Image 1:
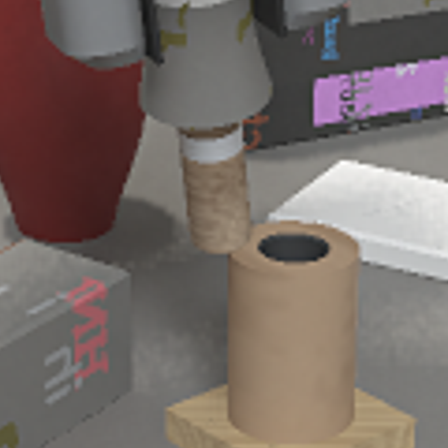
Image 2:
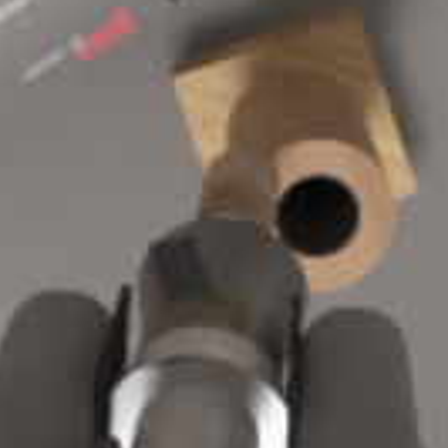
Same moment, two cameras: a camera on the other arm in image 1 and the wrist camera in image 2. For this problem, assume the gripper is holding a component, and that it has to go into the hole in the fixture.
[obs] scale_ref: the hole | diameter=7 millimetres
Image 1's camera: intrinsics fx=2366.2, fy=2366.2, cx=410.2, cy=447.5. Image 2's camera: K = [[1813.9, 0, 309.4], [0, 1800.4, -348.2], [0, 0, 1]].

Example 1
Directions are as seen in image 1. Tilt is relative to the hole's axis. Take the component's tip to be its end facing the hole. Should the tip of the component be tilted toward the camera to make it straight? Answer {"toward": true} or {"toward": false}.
{"toward": true}
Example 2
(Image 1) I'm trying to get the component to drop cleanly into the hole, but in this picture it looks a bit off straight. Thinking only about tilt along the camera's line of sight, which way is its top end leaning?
Toward the camera
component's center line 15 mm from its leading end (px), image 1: [208, 114]
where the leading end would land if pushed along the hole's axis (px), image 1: [221, 243]
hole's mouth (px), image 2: [317, 216]
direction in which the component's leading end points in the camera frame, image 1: [0.04, 0.77, 0.64]
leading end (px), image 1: [221, 236]
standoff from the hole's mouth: 1 mm
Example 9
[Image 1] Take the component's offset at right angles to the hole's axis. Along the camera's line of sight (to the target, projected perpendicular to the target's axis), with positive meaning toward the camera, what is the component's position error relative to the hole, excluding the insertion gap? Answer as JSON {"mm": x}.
{"mm": -1}
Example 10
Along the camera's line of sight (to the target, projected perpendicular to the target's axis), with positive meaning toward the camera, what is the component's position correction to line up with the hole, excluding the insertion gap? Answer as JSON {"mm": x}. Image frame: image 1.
{"mm": 1}
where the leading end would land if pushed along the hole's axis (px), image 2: [241, 176]
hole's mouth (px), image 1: [294, 247]
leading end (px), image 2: [242, 180]
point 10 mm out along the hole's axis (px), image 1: [296, 158]
